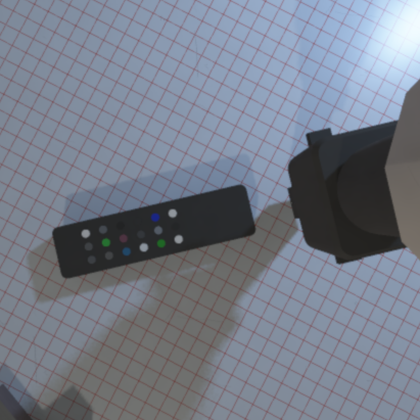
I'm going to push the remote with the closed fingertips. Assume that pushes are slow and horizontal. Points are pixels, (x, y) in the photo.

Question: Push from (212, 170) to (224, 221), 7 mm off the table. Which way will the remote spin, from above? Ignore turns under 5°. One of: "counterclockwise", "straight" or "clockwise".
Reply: clockwise
